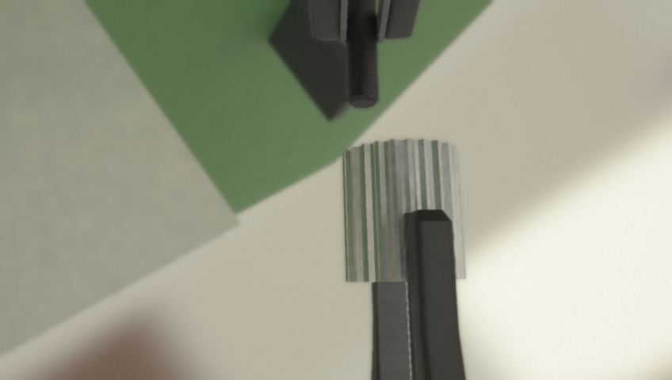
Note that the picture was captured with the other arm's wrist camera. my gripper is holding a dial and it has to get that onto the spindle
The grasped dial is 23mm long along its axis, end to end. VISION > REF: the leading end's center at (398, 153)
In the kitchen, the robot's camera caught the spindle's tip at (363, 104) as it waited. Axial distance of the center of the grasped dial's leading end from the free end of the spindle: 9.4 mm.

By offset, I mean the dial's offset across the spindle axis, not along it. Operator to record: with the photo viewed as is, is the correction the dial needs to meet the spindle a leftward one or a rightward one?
Leftward
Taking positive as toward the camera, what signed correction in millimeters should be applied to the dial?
+1.7 mm
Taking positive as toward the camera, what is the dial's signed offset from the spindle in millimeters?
-1.7 mm
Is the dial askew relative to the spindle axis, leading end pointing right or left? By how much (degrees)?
Left, 1 degree
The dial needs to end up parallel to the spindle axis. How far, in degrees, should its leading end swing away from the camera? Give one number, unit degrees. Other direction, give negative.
2
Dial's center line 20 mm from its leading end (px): (404, 261)
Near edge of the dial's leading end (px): (400, 139)
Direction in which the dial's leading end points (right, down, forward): [-0.03, -0.99, 0.17]
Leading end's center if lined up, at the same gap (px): (364, 152)
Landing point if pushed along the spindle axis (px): (397, 105)
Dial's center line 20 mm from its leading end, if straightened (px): (403, 261)
